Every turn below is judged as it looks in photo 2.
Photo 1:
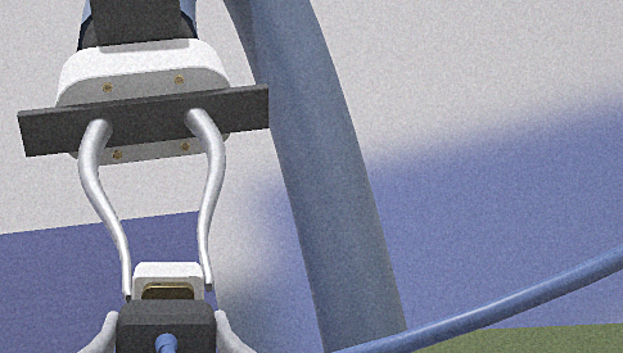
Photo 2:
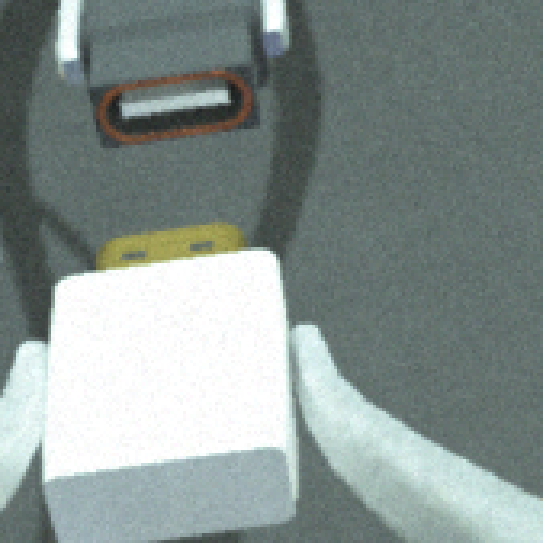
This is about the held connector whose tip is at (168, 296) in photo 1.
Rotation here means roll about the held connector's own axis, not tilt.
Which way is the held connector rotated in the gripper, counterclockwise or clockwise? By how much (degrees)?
counterclockwise, 8°
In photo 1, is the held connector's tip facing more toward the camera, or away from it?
toward
